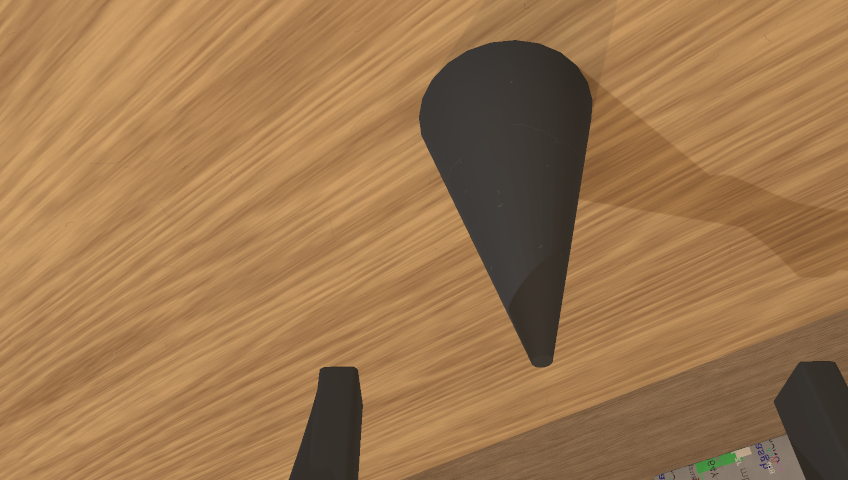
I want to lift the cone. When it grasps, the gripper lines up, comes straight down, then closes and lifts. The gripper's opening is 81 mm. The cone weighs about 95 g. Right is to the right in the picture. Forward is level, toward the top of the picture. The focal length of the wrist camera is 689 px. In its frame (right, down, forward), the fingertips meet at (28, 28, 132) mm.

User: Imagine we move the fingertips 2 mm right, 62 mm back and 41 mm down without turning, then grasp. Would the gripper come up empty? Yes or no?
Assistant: Yes
